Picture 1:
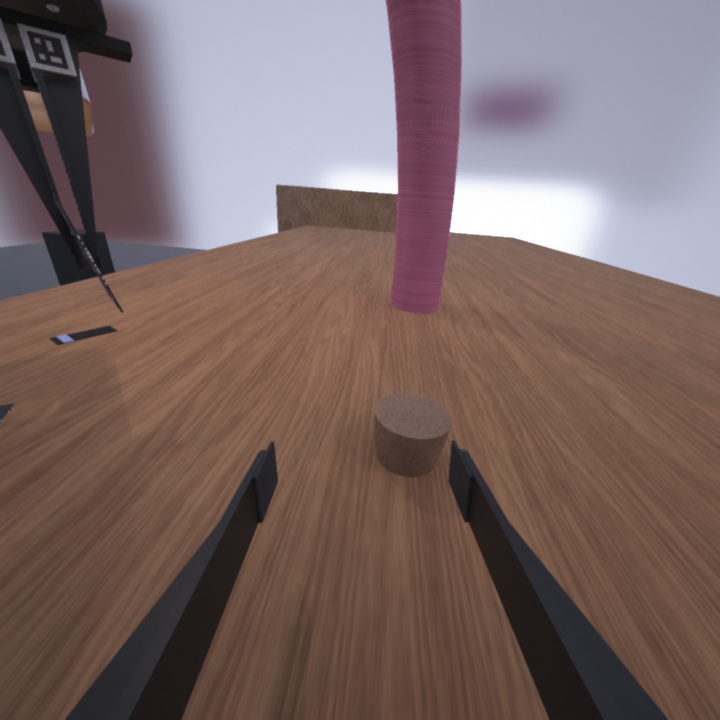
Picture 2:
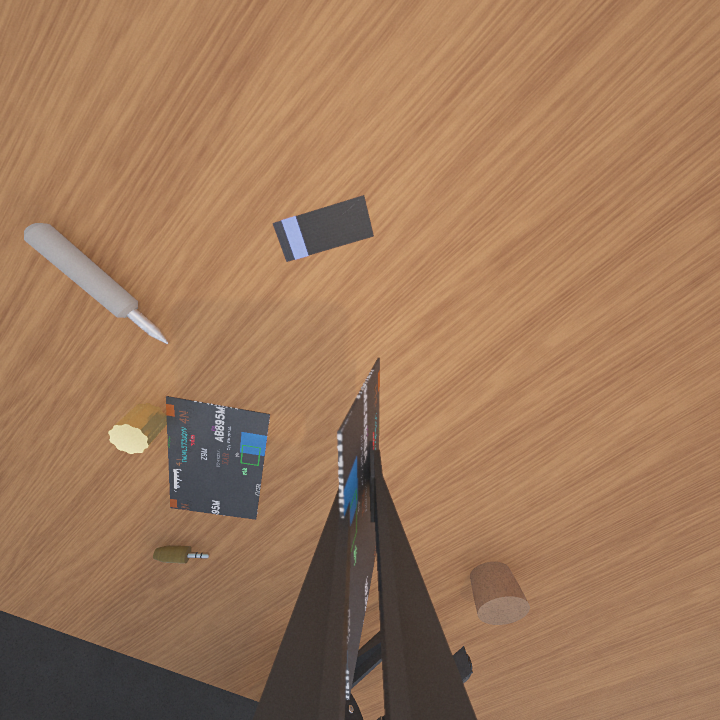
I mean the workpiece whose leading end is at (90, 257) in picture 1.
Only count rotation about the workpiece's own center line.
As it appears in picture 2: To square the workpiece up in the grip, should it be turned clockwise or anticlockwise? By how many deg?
anticlockwise, 12°
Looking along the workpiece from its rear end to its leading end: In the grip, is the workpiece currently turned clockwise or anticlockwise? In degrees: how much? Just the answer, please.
clockwise, 12°
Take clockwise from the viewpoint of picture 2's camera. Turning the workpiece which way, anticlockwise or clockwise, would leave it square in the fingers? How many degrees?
anticlockwise, 12°
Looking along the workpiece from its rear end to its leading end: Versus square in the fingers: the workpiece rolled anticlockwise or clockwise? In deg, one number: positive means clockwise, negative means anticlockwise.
12
